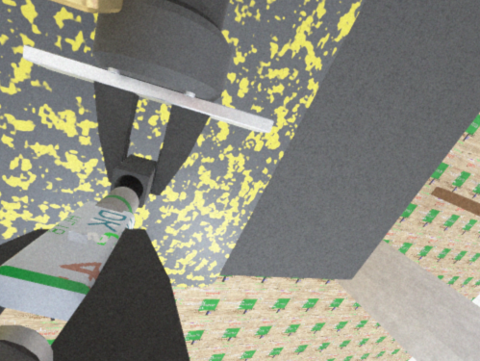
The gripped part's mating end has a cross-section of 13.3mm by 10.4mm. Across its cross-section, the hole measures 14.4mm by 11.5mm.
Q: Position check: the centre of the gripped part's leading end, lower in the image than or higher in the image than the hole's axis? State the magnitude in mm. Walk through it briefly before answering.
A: Leading end at [123, 201], hole at [128, 188]
Gap along the axis ≈ 15.9 mm
Pushed straight in, it lands at [132, 188]
Its miss has a component of 0.0 px up in the image
Scale that way ≈ 1.95 px/mm
Offset = 0.0 / 1.95 = 0.0 mm
Answer: 0.0 mm
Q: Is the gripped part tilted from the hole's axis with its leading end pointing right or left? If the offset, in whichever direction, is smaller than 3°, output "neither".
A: neither
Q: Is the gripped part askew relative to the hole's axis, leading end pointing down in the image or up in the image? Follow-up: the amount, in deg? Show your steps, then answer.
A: Leading end at [123, 201]
50 mm back along its center line: [75, 257]
If it were straight, that would be at [71, 276]
The difference has a component of 19.2 px up in the image
At about 3.36 px/mm, that's 19.2 / 3.36 = 5.7 mm
Its tail end leans asin(5.7 / 50) = 7° that way, so its leading end points down in the image
Answer: down, 7°
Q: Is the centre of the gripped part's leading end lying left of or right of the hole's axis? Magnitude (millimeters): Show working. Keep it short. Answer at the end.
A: Leading end at [123, 201], hole at [128, 188]
Gap along the axis ≈ 15.9 mm
Pushed straight in, it lands at [132, 188]
Its miss has a component of 3.6 px right
Scale that way ≈ 2.04 px/mm
Offset = 3.6 / 2.04 = 1.8 mm
Answer: right, 1.8 mm
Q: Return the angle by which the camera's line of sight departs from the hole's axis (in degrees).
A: 25°
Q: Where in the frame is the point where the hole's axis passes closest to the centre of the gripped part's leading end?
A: [119, 201]
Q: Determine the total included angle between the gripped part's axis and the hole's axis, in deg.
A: 7°
